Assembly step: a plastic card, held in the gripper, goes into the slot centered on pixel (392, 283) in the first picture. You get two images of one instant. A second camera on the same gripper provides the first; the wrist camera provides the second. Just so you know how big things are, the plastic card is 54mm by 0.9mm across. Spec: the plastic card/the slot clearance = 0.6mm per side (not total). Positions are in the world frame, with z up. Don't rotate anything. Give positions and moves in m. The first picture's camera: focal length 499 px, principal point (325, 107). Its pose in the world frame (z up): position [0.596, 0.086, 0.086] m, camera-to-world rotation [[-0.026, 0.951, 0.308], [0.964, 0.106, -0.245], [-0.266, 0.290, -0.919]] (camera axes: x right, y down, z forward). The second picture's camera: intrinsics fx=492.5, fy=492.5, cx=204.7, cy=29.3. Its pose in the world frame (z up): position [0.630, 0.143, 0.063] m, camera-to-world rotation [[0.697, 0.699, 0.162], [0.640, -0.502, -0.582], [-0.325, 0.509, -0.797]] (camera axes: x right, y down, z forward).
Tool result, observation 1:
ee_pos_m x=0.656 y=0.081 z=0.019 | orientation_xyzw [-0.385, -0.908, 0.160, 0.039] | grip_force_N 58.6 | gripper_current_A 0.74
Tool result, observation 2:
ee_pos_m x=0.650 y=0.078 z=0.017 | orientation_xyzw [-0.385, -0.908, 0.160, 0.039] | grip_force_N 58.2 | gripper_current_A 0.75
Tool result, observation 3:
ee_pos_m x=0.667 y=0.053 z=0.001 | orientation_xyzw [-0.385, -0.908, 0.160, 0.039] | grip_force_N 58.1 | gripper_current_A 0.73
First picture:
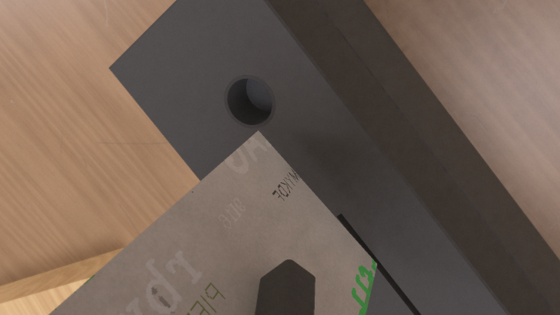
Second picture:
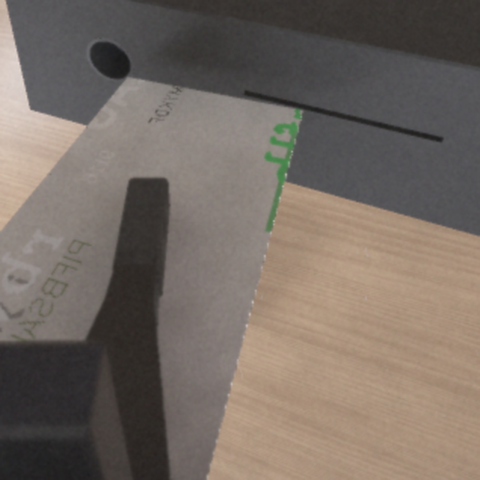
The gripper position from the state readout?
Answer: x=0.667 y=0.053 z=0.001

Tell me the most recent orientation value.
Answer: [-0.385, -0.908, 0.160, 0.039]

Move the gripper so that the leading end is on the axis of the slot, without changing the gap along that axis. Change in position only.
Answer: x=0.028 y=0.024 z=0.000

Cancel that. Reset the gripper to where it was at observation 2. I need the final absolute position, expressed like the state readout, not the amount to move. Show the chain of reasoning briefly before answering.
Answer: Now at x=0.667 y=0.053 z=0.001
Move by x=-0.017 y=0.025 z=0.016
x: 0.667 - 0.017 = 0.650
y: 0.053 + 0.025 = 0.078
z: 0.001 + 0.016 = 0.017
Final answer: x=0.650 y=0.078 z=0.017
